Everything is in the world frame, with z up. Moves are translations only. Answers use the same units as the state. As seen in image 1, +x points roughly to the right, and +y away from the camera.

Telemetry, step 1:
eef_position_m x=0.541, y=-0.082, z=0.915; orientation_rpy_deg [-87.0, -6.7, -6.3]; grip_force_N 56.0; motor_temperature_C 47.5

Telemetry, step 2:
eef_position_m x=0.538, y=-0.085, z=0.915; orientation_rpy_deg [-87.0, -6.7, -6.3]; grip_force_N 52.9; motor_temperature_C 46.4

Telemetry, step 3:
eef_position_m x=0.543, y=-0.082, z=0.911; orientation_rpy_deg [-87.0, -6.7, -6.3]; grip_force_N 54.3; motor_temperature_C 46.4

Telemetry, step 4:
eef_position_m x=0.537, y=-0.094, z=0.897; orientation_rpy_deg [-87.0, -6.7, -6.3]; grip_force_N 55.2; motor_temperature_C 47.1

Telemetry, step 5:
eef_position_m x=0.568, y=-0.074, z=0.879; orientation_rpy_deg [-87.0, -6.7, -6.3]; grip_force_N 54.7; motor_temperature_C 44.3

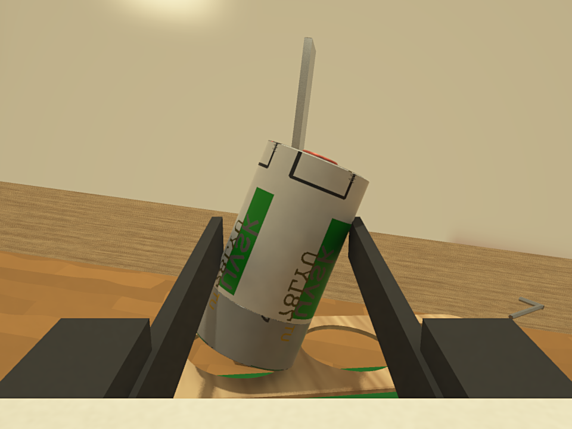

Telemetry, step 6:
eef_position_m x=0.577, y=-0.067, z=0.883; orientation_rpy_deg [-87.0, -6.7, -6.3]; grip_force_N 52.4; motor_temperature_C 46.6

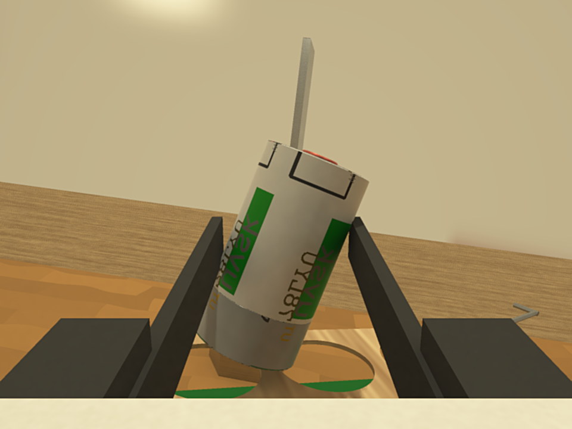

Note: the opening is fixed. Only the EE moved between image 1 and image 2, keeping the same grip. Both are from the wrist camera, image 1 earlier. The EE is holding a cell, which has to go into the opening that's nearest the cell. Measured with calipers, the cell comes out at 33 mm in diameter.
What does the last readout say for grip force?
52.4 N
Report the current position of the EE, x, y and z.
x=0.577, y=-0.067, z=0.883
